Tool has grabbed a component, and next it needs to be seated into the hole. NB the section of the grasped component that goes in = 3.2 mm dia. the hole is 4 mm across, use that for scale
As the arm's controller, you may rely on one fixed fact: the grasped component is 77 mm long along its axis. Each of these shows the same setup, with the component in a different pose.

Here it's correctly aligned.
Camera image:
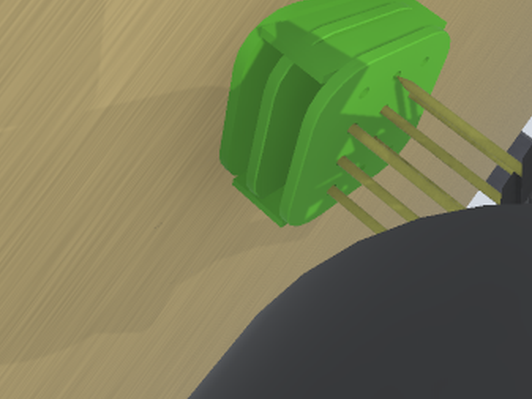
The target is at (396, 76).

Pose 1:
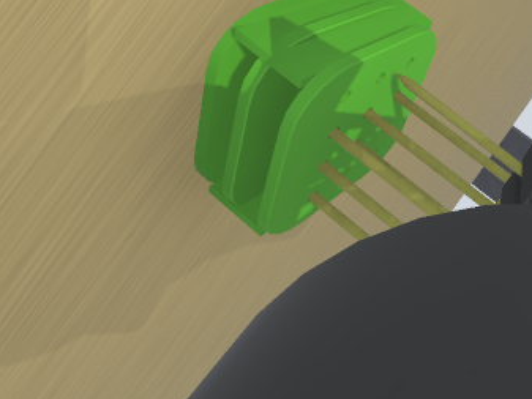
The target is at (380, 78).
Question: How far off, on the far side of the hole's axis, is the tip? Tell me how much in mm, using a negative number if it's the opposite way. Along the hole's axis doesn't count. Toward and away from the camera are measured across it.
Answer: +4.0
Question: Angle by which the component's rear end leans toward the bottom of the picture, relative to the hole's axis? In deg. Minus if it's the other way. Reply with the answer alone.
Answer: +1
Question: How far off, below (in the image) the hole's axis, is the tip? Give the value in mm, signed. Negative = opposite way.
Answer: -4.0
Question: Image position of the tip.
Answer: (396, 73)

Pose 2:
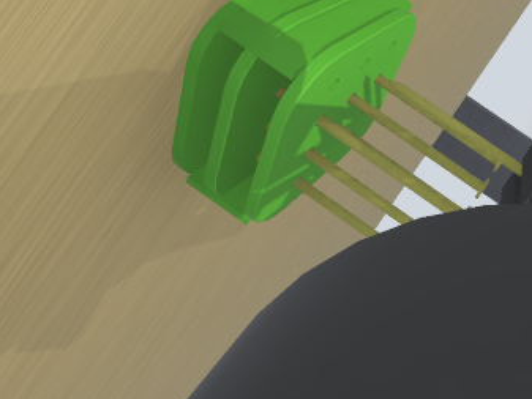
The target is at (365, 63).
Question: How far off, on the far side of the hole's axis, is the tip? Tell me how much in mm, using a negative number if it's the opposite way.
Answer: +0.2
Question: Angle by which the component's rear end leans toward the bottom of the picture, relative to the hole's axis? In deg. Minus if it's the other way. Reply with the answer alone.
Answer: 0
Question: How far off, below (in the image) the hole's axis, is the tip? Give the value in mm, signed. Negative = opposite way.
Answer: +0.1
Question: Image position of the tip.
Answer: (387, 79)
